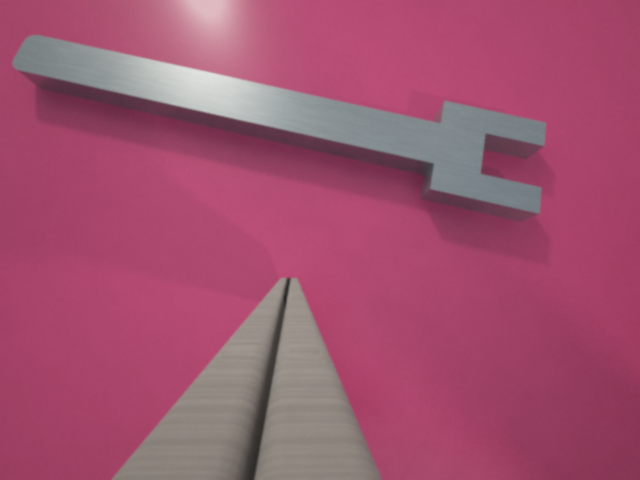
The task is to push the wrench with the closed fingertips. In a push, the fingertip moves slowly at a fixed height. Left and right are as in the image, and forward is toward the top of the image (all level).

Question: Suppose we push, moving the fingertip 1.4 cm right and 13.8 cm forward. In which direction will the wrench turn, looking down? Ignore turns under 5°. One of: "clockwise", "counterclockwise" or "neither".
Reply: counterclockwise

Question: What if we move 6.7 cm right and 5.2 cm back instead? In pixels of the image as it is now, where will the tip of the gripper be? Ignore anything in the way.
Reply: [460, 433]

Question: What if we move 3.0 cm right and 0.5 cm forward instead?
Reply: [359, 284]
